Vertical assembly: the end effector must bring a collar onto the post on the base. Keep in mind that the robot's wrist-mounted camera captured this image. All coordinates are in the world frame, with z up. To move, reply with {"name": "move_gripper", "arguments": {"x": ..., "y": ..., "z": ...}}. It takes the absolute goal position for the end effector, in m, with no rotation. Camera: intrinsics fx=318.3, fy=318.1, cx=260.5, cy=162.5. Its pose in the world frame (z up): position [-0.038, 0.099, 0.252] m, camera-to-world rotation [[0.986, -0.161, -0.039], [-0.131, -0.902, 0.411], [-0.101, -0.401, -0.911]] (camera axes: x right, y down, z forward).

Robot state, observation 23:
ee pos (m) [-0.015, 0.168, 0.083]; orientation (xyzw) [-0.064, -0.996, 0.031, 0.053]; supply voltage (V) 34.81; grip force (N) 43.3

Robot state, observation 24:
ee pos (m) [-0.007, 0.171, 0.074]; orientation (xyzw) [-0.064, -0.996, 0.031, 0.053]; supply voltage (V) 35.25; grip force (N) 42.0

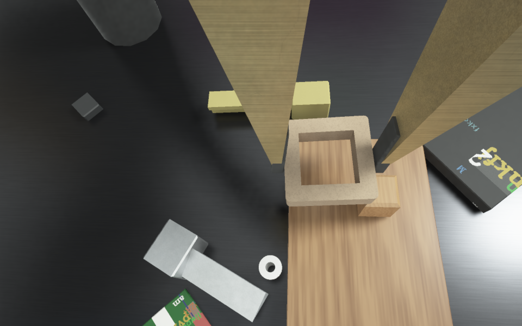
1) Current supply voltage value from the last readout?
35.25 V
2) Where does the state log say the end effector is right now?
[-0.007, 0.171, 0.074]
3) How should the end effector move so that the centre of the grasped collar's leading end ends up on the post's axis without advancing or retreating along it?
{"name": "move_gripper", "arguments": {"x": 0.022, "y": 0.151, "z": 0.074}}
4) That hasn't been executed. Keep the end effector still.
{"name": "move_gripper", "arguments": {"x": -0.007, "y": 0.171, "z": 0.074}}
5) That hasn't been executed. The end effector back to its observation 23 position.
{"name": "move_gripper", "arguments": {"x": -0.015, "y": 0.168, "z": 0.083}}
